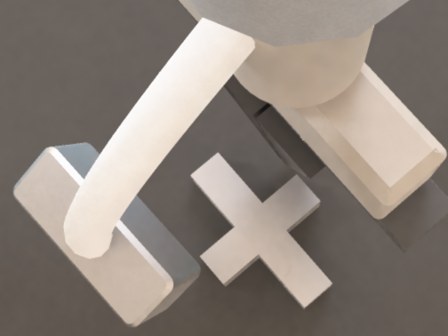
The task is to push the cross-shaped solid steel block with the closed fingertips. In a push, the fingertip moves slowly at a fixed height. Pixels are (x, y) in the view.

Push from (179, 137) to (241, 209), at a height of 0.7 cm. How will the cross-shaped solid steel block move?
It slides along with almost no turn.
